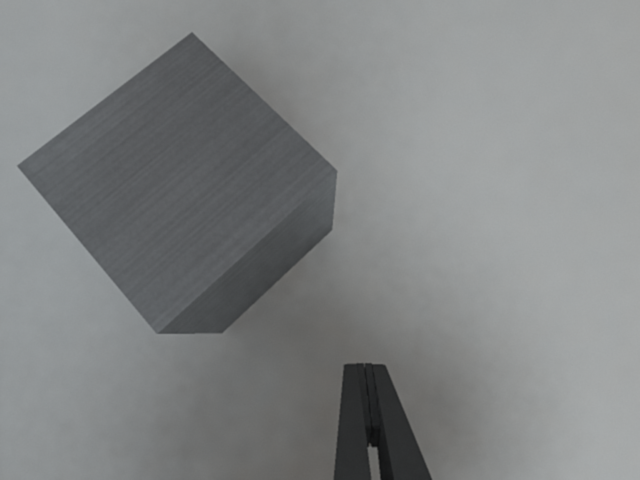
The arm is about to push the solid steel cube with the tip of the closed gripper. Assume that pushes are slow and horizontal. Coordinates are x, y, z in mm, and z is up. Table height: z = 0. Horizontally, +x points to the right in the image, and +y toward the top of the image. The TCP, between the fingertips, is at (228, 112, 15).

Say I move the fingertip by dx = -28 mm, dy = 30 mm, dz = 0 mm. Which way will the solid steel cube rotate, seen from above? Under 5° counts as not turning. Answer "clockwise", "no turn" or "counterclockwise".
no turn

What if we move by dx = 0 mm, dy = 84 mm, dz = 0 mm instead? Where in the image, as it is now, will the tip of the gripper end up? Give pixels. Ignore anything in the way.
(356, 78)

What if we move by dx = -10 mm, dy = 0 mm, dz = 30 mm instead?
(323, 388)
